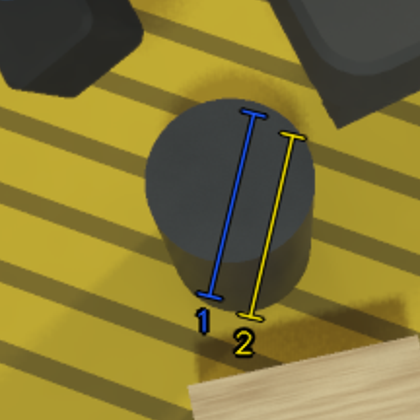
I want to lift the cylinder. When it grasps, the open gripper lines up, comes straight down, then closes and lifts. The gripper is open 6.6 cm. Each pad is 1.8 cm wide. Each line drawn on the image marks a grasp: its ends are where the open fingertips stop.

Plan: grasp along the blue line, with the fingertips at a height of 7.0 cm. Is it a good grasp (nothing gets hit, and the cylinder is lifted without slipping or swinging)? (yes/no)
yes
